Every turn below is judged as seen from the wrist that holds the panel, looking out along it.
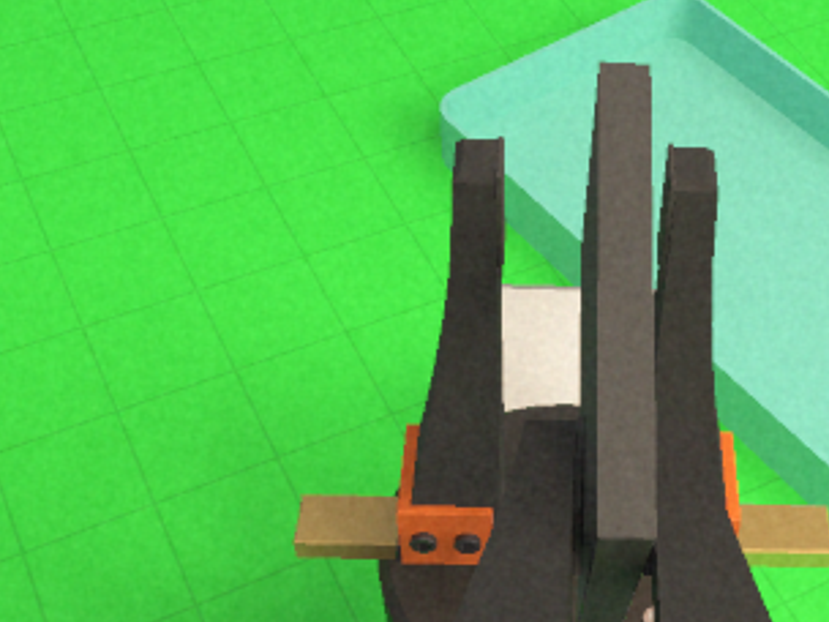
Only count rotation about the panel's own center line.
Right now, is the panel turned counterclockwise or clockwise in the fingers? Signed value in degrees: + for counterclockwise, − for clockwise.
-4.1

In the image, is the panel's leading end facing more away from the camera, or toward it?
Away
